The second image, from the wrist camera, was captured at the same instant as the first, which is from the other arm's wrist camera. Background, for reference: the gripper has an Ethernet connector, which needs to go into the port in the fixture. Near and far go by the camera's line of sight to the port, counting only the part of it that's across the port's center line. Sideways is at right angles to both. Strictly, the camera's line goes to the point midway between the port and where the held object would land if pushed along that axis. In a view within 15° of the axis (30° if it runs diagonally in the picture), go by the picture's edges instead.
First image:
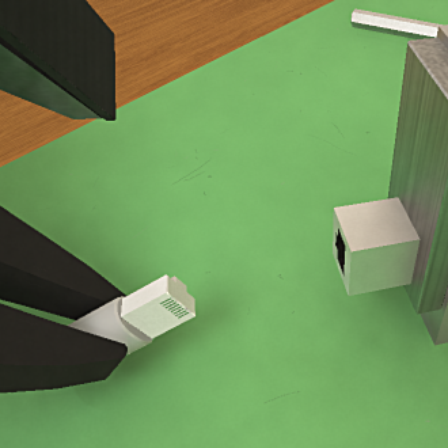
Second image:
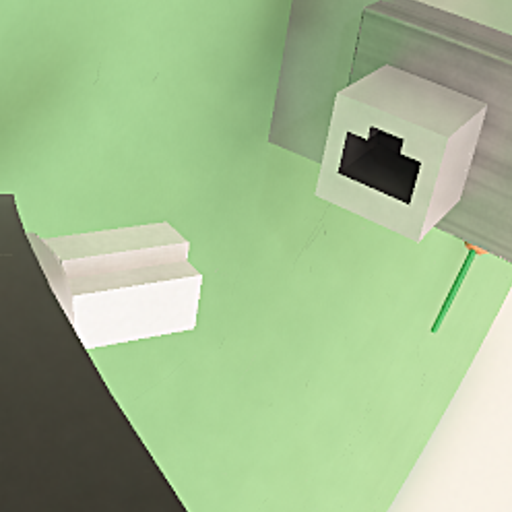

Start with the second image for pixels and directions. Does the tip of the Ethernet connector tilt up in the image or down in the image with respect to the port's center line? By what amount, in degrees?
down, 23°

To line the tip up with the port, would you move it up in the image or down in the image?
down

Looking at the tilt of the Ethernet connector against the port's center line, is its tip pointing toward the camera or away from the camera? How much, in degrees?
toward, 15°

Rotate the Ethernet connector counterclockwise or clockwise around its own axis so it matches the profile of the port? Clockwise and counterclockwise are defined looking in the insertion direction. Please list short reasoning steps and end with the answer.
Across its tip, its midline runs from (169, 310) to (178, 240)
Matched to the port, that would run from (168, 308) to (180, 242)
So it's rolled about 5° counterclockwise
Answer: clockwise

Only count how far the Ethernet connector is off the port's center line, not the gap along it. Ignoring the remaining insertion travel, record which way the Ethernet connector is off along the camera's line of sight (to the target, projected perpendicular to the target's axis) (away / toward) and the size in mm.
Away, 3.2 mm
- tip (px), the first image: (181, 295)
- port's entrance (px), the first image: (341, 252)
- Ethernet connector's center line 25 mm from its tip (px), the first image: (107, 334)
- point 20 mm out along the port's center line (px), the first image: (269, 265)
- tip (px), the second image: (174, 276)
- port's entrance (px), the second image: (378, 167)
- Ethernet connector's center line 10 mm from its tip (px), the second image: (91, 289)
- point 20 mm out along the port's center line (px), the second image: (315, 216)
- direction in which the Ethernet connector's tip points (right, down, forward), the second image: [0.93, -0.16, 0.34]
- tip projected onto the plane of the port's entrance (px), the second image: (346, 155)
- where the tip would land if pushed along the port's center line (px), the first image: (340, 266)
